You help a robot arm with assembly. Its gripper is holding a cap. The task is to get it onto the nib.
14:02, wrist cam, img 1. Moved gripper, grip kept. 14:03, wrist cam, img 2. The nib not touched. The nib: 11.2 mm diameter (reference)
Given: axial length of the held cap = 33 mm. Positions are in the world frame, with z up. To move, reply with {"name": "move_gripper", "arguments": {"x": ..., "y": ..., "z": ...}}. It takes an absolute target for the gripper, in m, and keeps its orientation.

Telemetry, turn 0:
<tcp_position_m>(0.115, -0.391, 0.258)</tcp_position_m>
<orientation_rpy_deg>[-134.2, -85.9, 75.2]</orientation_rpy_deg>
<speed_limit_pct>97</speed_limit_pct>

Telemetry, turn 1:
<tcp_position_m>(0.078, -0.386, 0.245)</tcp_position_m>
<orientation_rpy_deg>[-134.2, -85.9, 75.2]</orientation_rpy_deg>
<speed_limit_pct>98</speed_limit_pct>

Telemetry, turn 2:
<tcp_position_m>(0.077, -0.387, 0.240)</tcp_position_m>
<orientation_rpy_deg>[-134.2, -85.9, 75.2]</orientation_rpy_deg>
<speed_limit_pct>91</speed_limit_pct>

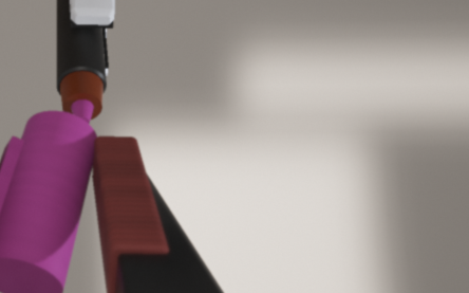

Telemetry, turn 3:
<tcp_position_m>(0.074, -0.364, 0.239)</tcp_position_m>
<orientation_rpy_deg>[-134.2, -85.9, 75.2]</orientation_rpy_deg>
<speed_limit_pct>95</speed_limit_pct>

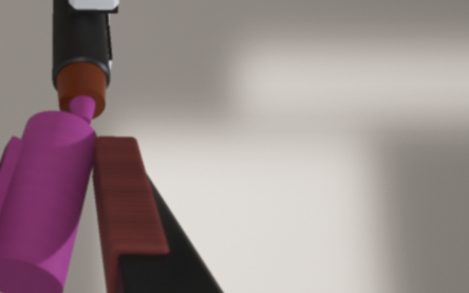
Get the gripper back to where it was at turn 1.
{"name": "move_gripper", "arguments": {"x": 0.078, "y": -0.386, "z": 0.245}}
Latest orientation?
[-134.2, -85.9, 75.2]
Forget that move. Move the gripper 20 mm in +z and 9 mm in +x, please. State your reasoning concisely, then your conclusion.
Now at (0.074, -0.364, 0.239)
Move by (0.009, 0.000, 0.020)
x: 0.074 + 0.009 = 0.083
y: -0.364 + 0.000 = -0.364
z: 0.239 + 0.020 = 0.259
So: {"name": "move_gripper", "arguments": {"x": 0.083, "y": -0.364, "z": 0.259}}
